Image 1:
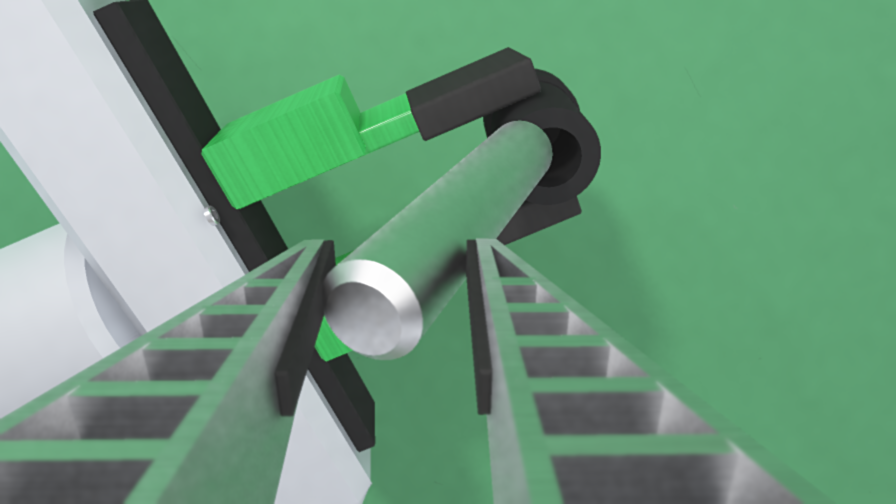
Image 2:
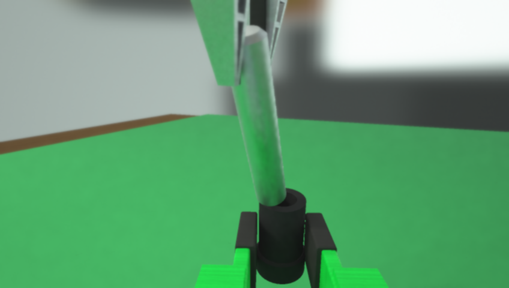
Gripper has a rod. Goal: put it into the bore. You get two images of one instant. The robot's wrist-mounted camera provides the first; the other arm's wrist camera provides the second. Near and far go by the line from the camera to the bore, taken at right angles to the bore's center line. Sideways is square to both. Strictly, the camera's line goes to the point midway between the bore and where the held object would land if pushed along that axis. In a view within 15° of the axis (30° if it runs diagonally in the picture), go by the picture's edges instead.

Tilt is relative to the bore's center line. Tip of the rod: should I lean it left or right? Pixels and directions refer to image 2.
Left.
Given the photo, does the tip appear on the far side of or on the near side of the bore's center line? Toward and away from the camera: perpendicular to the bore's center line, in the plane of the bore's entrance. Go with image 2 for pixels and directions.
near side
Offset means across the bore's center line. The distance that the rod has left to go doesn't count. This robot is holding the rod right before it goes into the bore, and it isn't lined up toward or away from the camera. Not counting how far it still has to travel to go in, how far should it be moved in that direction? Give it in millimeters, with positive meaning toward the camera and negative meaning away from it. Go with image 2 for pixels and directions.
-5.9 mm
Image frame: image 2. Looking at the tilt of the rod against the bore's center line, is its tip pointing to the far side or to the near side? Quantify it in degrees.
20 degrees to the far side
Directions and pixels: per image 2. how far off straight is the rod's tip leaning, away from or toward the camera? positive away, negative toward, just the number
+20°
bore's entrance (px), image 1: (550, 157)
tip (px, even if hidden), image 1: (522, 150)
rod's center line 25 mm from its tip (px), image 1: (490, 184)
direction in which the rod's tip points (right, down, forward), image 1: [0.35, -0.40, 0.84]
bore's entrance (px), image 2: (282, 198)
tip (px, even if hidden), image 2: (271, 196)
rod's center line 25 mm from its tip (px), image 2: (265, 158)
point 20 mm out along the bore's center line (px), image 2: (283, 162)
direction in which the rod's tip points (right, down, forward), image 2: [0.15, 0.77, 0.62]
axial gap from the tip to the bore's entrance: 4.4 mm
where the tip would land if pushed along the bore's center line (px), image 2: (271, 204)
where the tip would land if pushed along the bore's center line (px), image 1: (520, 144)
